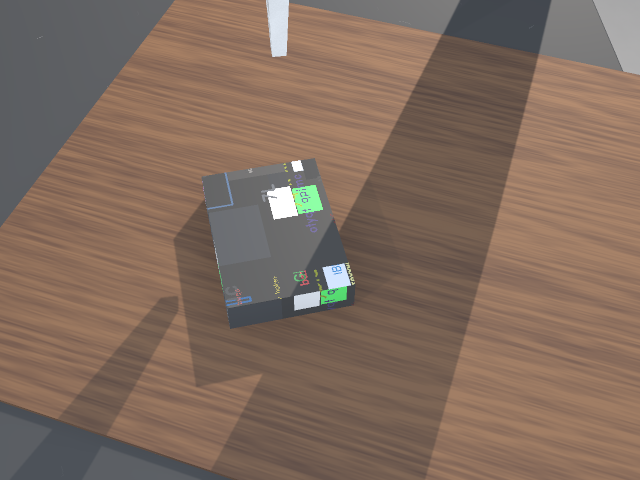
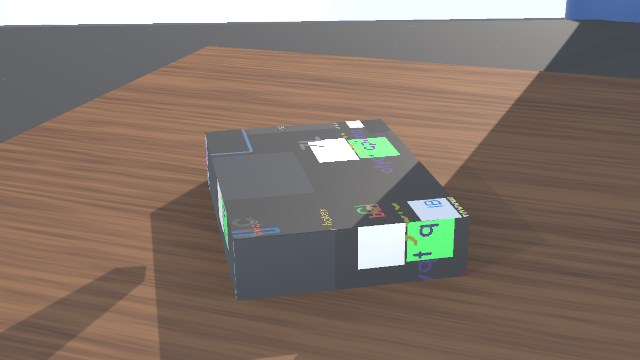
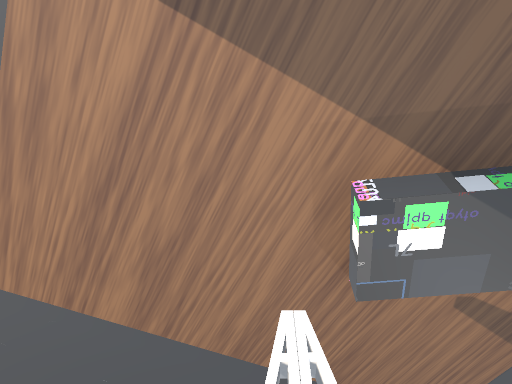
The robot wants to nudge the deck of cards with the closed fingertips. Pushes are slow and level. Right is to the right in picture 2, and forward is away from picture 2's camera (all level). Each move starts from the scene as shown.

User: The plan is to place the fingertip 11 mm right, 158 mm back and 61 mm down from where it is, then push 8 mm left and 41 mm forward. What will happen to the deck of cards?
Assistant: It slides along with almost no turn.

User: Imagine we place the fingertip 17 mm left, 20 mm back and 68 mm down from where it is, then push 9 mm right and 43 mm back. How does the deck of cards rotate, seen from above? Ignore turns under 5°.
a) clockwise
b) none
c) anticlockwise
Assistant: b

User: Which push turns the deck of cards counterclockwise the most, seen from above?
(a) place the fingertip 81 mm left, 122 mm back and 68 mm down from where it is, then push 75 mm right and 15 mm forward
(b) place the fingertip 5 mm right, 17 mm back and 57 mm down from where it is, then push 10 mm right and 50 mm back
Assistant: (a)
